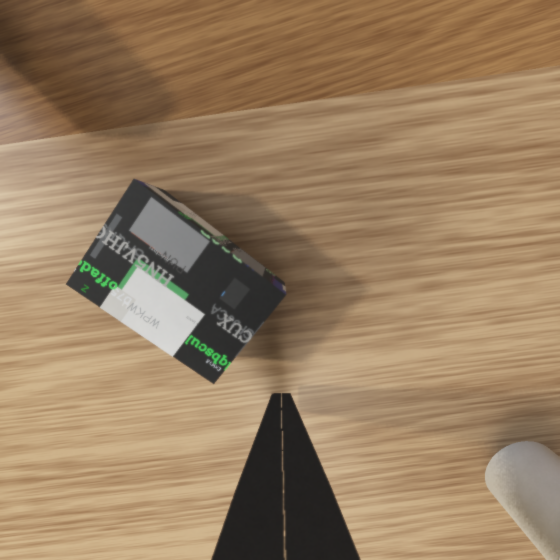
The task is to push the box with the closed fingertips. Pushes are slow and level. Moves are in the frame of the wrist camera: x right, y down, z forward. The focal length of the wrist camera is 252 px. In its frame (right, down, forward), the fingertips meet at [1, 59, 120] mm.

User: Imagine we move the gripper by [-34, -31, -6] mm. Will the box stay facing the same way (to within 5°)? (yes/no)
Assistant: no

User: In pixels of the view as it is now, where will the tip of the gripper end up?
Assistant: [206, 343]
